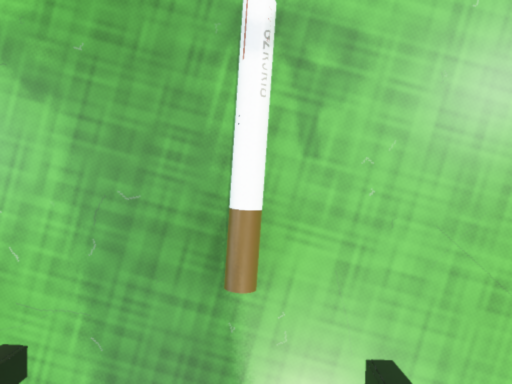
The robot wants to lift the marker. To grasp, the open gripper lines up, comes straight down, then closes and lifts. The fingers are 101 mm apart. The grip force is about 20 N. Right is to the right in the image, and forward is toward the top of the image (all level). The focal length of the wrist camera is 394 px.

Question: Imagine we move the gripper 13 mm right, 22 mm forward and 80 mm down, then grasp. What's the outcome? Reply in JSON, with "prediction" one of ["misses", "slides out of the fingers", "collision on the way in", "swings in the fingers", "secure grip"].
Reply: {"prediction": "secure grip"}

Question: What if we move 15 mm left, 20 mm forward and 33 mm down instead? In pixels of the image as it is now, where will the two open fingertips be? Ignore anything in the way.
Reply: [41, 269] and [303, 278]

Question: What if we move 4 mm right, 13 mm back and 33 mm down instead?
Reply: [90, 352] and [352, 363]

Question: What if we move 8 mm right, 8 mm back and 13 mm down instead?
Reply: [75, 366] and [379, 379]
